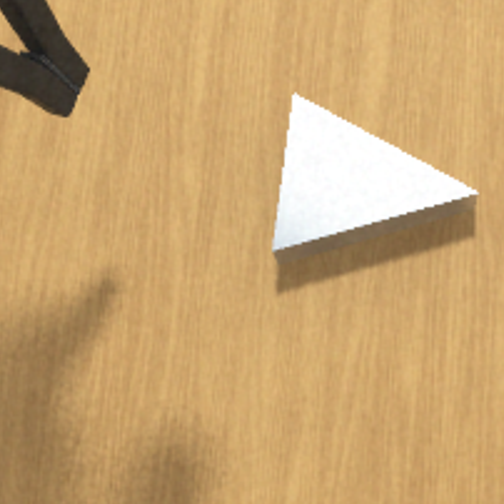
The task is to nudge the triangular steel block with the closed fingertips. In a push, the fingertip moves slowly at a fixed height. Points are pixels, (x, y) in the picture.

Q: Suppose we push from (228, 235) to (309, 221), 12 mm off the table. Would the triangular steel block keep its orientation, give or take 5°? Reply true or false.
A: false
